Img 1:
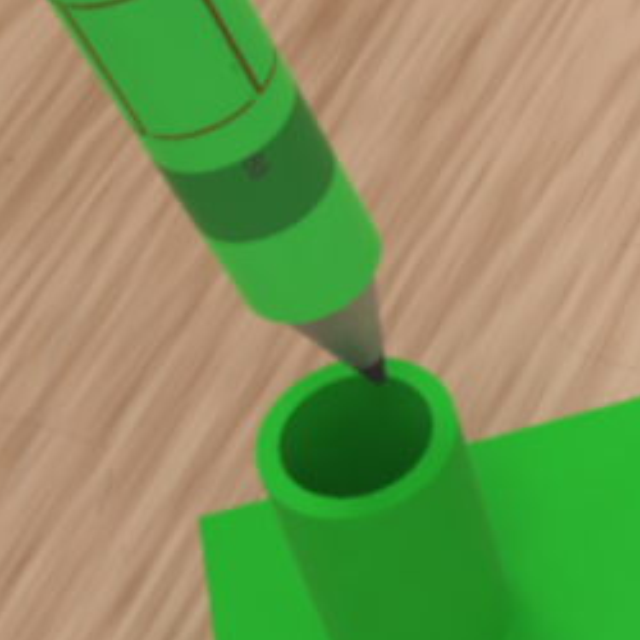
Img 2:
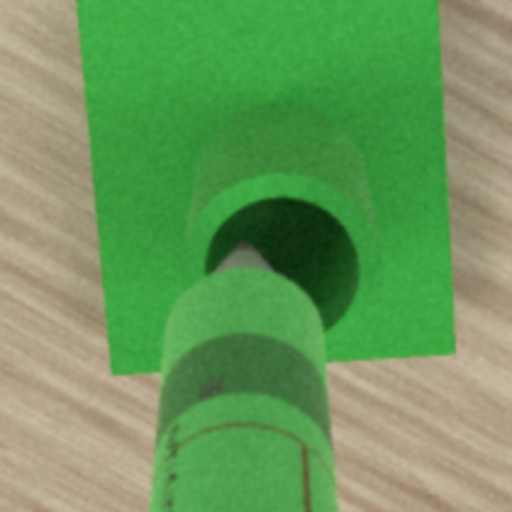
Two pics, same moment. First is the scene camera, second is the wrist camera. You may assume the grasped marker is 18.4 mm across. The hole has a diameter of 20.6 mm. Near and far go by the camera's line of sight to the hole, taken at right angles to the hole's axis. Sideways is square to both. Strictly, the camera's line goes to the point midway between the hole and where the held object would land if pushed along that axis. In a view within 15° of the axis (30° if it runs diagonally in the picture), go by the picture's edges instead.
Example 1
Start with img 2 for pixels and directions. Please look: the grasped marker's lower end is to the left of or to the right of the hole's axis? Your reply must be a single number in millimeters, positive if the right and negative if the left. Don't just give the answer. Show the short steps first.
Leading end at (244, 248), hole at (281, 271)
Gap along the axis ≈ 4.4 mm
Pushed straight in, it lands at (245, 238)
Its miss has a component of 37.3 px to the left
Scale that way ≈ 7.58 px/mm
Offset = 37.3 / 7.58 = 4.9 mm
Answer: -4.9

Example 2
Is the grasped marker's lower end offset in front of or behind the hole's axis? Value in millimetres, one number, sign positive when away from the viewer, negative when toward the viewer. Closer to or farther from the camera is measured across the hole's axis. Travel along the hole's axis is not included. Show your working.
Img 2: leading end at (244, 248), hole at (281, 271)
Img 1: leading end at (380, 379), hole at (355, 434)
Let g be the gap along the axis, d the offset away from img 2's camera, and s the offset to the right in img 2
s ≈ -4.9 mm
In img 2 it looks -3.1 mm out along the axis: 0.31 g + 0.95 d + 0.03 s = -3.1
In img 1 it looks 5.8 mm out along the axis: 0.64 g + 0.15 d - 0.75 s = 5.8
Solving: g = 4.4 mm, d = -4.5 mm
Answer: -4.5

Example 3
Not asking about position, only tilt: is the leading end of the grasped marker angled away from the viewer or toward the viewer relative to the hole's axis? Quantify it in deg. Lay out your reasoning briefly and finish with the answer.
Leading end at (244, 248)
50 mm back along its center line: (243, 456)
If it were straight, that would be at (236, 393)
The difference has a component of 65.0 px away from the viewer
At about 9.21 px/mm, that's 65.0 / 9.21 = 7.1 mm
Its back end leans asin(7.1 / 50) = 8° that way, so its leading end points toward the viewer
Answer: 8° toward

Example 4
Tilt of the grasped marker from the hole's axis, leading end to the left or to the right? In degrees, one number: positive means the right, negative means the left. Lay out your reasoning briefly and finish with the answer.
Leading end at (244, 248)
50 mm back along its center line: (243, 456)
If it were straight, that would be at (236, 393)
The difference has a component of 8.4 px to the right
At about 9.82 px/mm, that's 8.4 / 9.82 = 0.9 mm
Its back end leans asin(0.9 / 50) = 1° that way, so its leading end points to the left
Answer: -1

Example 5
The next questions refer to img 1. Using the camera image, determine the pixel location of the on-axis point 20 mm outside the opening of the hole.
(321, 338)

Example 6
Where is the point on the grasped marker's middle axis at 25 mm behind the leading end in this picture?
(309, 262)

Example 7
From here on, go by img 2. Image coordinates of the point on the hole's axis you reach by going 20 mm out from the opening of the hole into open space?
(282, 322)

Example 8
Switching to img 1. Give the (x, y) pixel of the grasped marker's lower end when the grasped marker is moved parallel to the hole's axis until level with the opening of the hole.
(386, 399)
